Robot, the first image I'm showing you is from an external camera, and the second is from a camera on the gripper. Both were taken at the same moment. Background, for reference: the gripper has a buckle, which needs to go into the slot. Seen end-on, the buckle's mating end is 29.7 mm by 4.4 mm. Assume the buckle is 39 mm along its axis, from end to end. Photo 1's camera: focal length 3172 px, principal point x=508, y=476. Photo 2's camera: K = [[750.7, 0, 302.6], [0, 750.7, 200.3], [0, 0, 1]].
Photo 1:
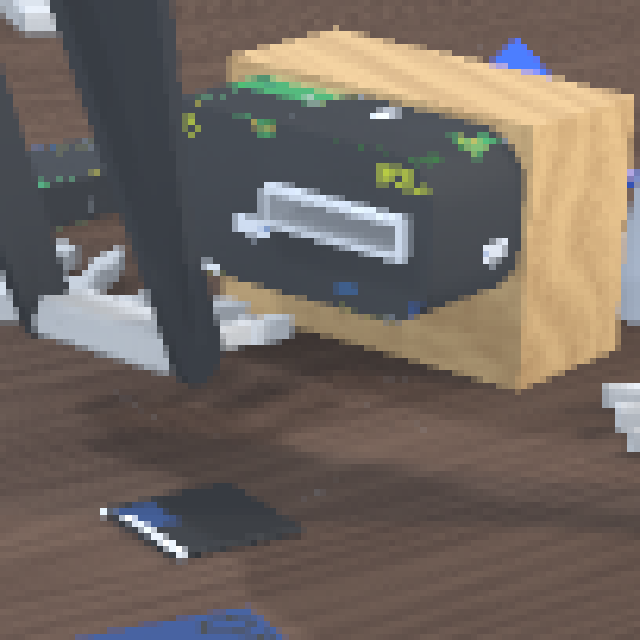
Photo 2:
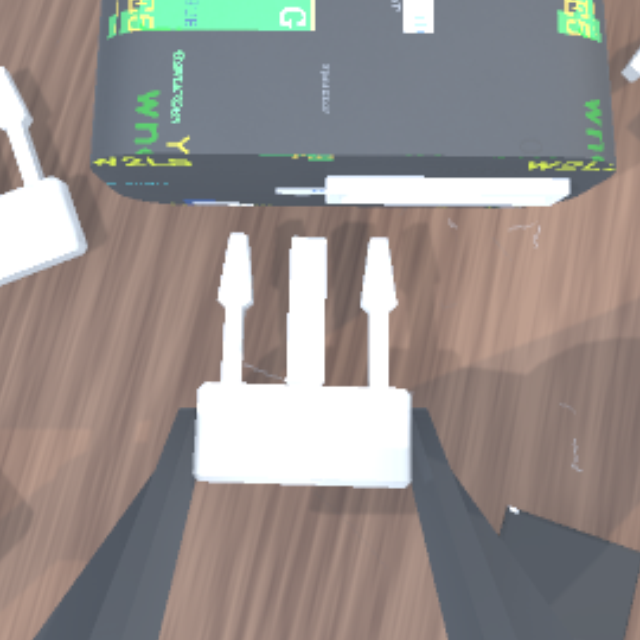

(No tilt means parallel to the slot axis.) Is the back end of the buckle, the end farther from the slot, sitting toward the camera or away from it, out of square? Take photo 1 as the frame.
Toward the camera
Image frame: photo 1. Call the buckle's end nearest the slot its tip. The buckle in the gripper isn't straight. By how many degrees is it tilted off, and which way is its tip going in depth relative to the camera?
2°, tip away from the camera
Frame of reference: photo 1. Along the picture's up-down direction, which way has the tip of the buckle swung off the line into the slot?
Downward
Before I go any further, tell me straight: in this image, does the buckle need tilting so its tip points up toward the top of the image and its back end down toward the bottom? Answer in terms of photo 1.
Yes
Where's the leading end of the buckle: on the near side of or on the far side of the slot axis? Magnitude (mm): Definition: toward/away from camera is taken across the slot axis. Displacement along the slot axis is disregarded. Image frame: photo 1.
Far side, 26.8 mm
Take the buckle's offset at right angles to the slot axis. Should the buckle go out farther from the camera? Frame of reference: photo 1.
No
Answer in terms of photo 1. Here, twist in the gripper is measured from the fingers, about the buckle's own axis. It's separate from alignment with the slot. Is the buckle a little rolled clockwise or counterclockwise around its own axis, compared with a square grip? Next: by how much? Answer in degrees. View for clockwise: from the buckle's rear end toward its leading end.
0°
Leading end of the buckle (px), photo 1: x=238, y=310
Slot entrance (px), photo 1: x=330, y=223
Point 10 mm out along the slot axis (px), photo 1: x=297, y=234
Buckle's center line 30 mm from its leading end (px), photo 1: x=133, y=329
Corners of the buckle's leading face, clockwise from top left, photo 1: x=187, y=284, x=293, y=315, x=290, y=337, x=185, y=306
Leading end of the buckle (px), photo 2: x=308, y=239
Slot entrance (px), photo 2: x=443, y=199
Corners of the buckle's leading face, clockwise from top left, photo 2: x=229, y=233, x=388, y=238, x=385, y=244, x=232, y=240
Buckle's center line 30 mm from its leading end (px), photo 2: x=303, y=421
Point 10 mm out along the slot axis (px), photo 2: x=445, y=268
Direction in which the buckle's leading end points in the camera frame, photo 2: [0.03, -0.95, 0.31]
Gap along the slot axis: 2.7 mm
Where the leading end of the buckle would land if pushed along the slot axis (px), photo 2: x=309, y=223
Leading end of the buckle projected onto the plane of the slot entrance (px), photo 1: x=247, y=307
